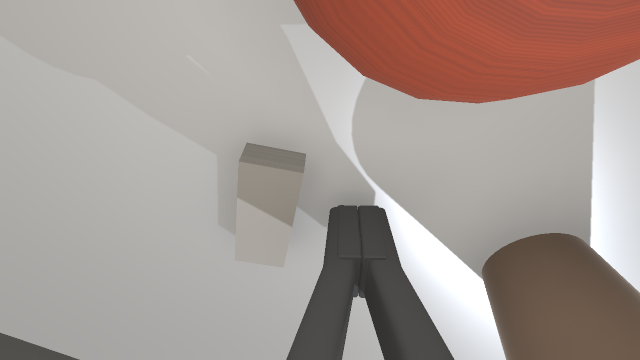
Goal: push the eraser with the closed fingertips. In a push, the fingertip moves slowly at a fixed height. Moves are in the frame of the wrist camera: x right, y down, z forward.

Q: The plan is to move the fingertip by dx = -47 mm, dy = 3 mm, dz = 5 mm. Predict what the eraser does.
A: It slides, and turns clockwise by about 30° (seen from above).
